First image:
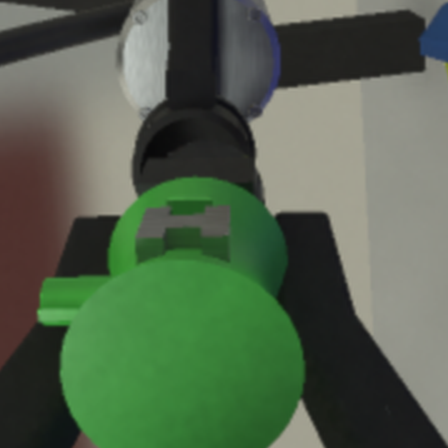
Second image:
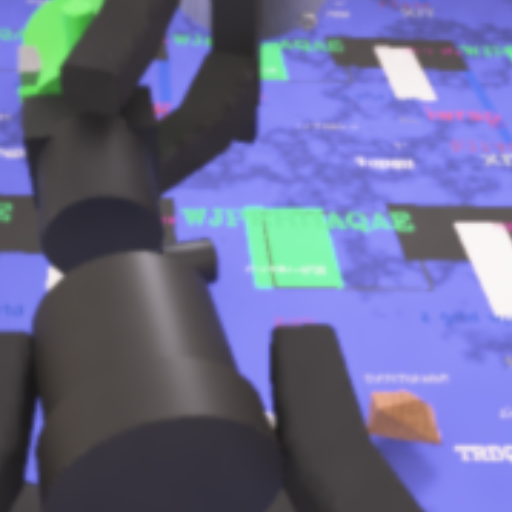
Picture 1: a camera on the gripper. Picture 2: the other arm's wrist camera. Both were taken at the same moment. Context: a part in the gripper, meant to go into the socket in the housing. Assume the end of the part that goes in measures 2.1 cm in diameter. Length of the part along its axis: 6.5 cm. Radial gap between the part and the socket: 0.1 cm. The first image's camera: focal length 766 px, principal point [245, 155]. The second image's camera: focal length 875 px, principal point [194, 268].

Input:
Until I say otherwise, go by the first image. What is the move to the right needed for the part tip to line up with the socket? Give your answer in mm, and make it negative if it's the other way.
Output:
-3.4
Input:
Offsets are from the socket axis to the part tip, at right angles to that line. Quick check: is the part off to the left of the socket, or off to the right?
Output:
It's off to the right.
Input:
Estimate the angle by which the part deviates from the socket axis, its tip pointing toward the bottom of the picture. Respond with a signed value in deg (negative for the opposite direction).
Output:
-5.0
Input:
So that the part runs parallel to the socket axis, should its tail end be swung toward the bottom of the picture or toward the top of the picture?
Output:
Up
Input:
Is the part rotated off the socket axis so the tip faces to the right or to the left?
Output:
Right
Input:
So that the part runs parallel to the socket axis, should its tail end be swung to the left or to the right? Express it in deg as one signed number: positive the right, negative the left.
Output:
2.1
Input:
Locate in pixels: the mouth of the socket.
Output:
[193, 170]
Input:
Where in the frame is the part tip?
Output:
[208, 192]
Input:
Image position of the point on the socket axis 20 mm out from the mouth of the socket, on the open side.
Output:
[190, 189]
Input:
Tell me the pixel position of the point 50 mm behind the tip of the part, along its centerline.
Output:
[191, 311]
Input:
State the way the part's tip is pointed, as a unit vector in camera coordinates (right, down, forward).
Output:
[0.00, -0.25, 0.97]
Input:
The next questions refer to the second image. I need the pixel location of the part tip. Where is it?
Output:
[102, 242]
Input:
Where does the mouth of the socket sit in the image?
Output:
[124, 323]
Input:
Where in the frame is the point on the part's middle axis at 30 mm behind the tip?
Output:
[92, 138]
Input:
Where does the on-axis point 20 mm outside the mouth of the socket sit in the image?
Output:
[103, 238]
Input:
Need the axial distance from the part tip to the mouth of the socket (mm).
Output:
23.1 mm
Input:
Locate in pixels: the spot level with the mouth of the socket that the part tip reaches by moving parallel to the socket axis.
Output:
[126, 339]
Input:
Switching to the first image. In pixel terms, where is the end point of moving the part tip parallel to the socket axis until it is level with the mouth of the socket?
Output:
[208, 170]
